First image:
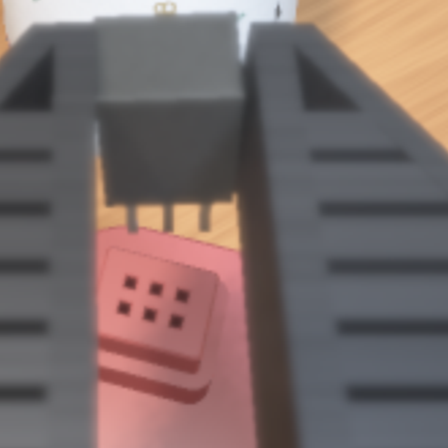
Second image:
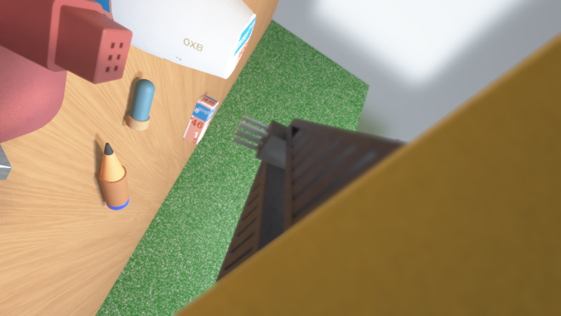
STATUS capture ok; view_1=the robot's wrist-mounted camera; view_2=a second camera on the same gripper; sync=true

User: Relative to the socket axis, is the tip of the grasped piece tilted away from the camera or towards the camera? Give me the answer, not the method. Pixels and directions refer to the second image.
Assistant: Towards
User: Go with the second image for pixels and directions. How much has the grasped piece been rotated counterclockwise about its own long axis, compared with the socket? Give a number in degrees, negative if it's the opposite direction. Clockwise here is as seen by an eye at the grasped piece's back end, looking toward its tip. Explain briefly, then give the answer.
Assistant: Across its tip, its midline runs from (233, 136) to (242, 119)
Matched to the socket, that would run from (233, 138) to (242, 117)
So it's rolled about 15° counterclockwise
So: 15
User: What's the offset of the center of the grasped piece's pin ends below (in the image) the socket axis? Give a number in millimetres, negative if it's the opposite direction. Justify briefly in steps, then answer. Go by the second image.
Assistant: Tip at (237, 128), socket at (115, 57)
Gap along the axis ≈ 39.1 mm
Pushed straight in, it lands at (114, 61)
Its miss has a component of 3.8 px down in the image
Scale that way ≈ 3.52 px/mm
Offset = 3.8 / 3.52 = 1.1 mm
So: 1.1
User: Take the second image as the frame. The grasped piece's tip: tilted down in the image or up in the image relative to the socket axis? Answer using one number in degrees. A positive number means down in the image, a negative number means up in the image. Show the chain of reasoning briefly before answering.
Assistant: Tip at (237, 128)
10 mm back along its center line: (265, 139)
If it were straight, that would be at (264, 142)
The difference has a component of 3.0 px up in the image
At about 2.99 px/mm, that's 3.0 / 2.99 = 1.0 mm
Its back end leans asin(1.0 / 10) = 6° that way, so its tip points down in the image
So: 6
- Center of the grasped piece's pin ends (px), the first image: (167, 211)
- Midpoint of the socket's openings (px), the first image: (153, 301)
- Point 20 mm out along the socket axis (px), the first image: (154, 260)
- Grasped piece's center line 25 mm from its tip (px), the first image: (166, 74)
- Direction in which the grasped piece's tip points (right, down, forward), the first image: [0.07, 0.54, 0.84]
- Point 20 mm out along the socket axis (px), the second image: (182, 94)
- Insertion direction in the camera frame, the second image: [-0.86, -0.46, -0.21]
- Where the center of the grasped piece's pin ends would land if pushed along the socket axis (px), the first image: (161, 304)
